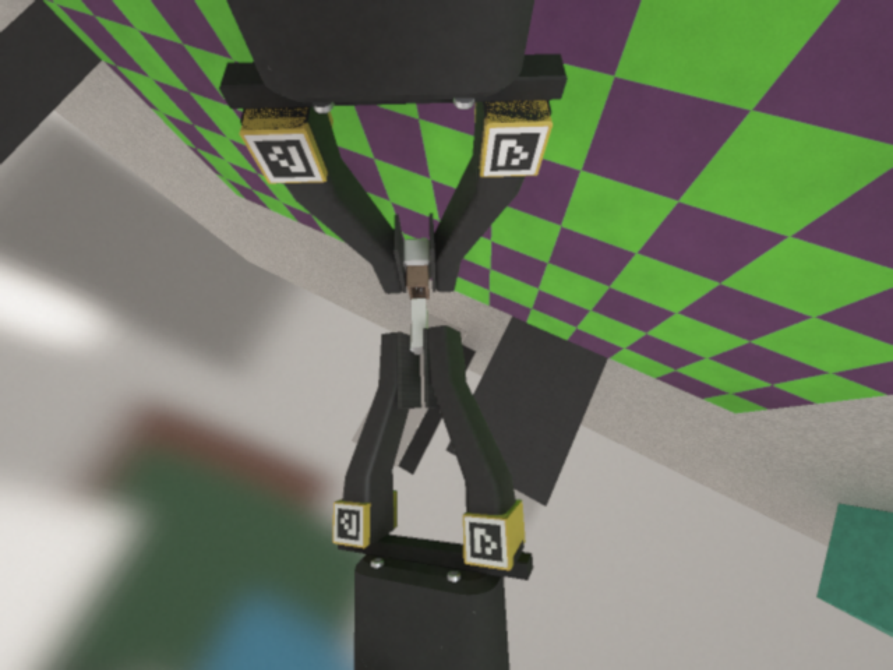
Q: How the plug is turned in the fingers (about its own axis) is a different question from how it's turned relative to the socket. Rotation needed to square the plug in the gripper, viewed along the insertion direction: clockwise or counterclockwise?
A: Counterclockwise
